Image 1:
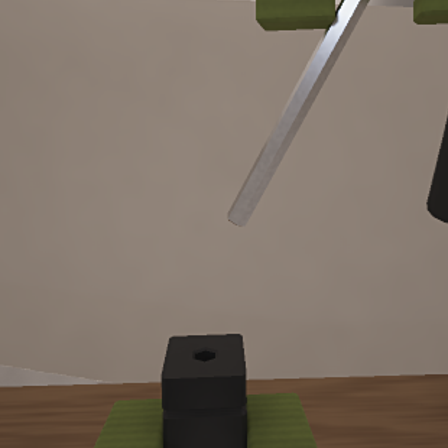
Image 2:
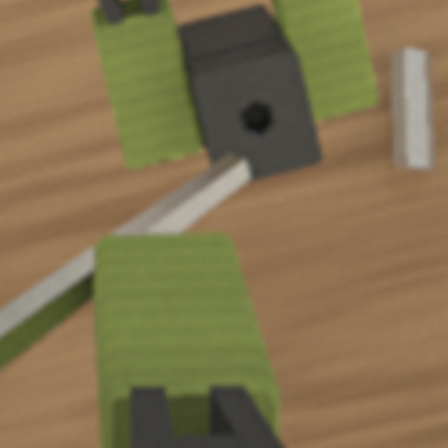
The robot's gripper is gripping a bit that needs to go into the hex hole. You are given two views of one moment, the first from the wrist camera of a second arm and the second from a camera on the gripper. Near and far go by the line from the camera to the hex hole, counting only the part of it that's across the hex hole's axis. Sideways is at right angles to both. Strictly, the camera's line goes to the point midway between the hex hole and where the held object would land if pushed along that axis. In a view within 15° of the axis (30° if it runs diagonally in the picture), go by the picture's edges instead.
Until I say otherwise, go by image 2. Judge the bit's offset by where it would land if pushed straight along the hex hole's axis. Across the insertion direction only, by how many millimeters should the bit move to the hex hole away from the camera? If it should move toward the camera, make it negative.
+5.6 mm
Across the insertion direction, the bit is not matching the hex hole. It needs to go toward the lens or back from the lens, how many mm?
Back from the lens, 5.6 mm.
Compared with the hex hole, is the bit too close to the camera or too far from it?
Too close
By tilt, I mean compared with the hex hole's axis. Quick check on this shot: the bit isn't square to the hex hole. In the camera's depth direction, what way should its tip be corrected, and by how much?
Toward the camera, 18°
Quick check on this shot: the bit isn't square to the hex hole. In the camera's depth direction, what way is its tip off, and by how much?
Away from the camera, 18°
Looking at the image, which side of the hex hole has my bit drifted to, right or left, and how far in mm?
Left, 4.5 mm
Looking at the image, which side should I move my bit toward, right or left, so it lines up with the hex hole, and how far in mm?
Right, 4.5 mm
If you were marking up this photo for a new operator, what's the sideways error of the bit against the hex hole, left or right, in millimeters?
Left, 4.5 mm
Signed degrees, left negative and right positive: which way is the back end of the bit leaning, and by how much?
-24°
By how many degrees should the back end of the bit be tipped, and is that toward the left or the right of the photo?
24°, toward the right.
